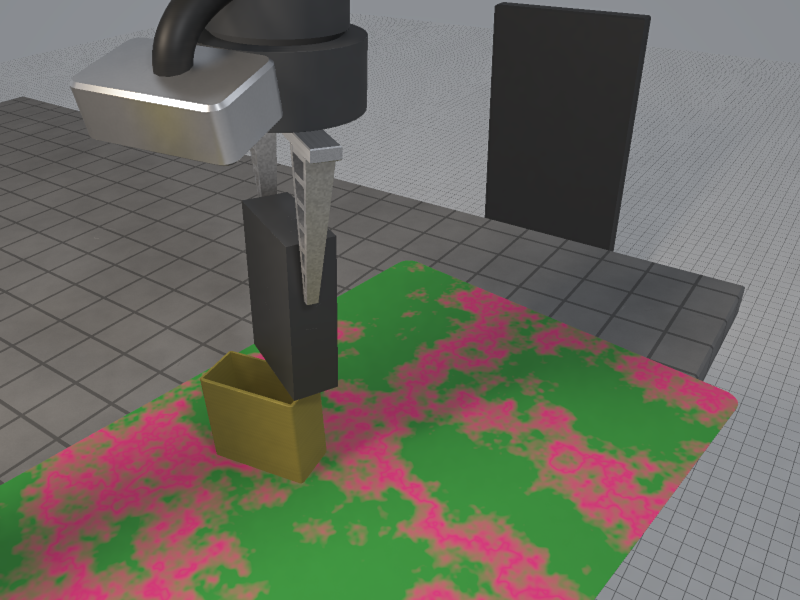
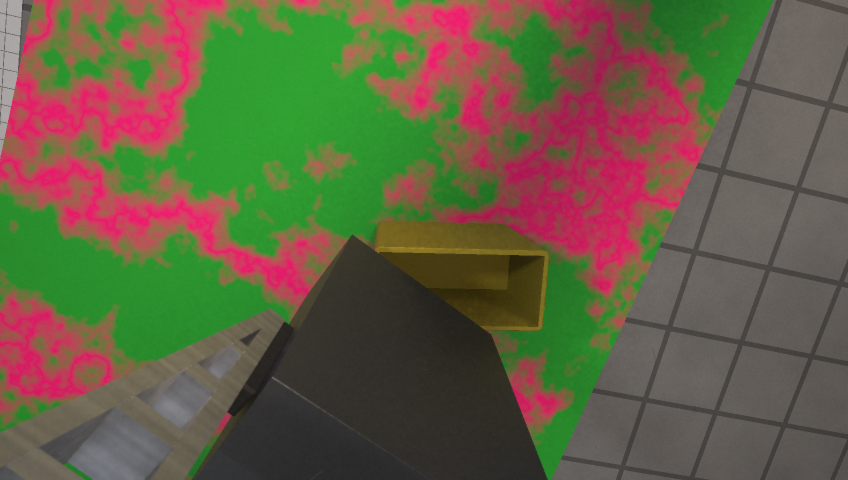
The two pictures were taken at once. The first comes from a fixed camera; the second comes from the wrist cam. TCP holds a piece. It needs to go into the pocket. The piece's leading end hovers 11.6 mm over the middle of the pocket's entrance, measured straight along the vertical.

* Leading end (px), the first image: [294, 364]
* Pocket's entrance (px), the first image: [259, 376]
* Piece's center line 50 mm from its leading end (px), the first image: [290, 286]
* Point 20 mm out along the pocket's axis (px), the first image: [254, 348]
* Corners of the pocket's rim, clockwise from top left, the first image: [202, 378], [230, 352], [315, 375], [290, 404]
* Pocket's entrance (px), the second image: [460, 290]
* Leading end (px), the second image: [400, 314]
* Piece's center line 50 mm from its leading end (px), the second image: [395, 397]
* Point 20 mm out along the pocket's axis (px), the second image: [470, 309]
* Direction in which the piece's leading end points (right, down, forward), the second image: [-0.01, -0.23, 0.97]
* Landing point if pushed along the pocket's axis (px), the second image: [399, 303]
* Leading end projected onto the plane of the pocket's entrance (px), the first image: [296, 381]

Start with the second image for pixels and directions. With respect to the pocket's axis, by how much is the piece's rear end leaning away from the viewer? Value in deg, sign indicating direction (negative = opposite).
1

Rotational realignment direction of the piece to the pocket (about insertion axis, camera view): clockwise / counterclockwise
counterclockwise

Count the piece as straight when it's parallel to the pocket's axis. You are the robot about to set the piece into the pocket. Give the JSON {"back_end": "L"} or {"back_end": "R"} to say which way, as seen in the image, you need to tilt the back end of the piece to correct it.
{"back_end": "R"}

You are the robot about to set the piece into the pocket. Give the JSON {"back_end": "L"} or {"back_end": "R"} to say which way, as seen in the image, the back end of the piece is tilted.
{"back_end": "L"}

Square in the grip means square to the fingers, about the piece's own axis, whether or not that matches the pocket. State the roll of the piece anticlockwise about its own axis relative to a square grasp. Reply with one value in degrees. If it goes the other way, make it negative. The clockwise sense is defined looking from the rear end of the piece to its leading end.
6

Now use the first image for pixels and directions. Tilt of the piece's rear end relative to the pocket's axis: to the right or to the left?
Right

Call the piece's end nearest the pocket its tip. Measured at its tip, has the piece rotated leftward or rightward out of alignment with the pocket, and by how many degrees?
Leftward, 3°
